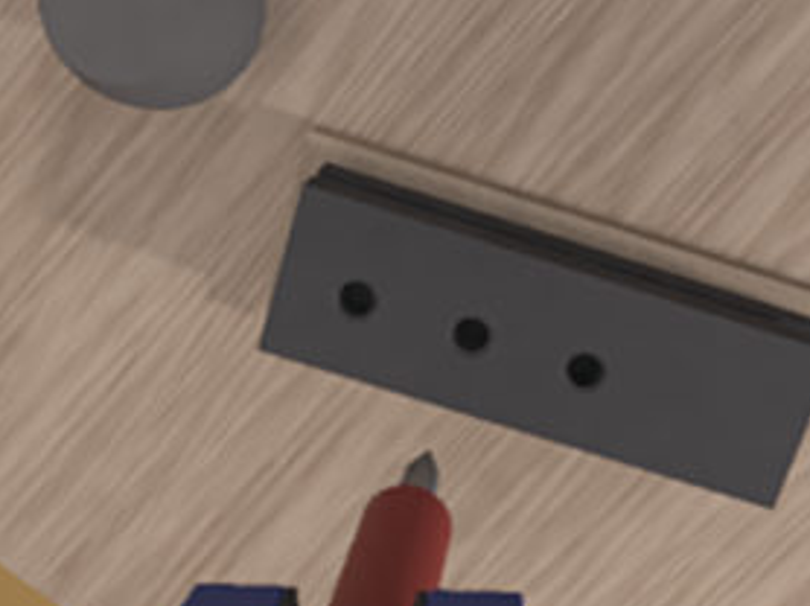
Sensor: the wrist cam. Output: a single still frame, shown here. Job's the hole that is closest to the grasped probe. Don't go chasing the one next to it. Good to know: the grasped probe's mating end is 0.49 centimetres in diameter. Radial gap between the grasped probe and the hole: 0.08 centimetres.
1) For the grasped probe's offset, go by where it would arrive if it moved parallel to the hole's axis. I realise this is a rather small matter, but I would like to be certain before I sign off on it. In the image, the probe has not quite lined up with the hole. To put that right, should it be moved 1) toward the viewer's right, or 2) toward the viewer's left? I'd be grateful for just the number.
1
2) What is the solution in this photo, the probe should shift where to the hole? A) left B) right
B
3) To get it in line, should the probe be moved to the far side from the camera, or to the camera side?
To the far side from the camera, 4 mm.
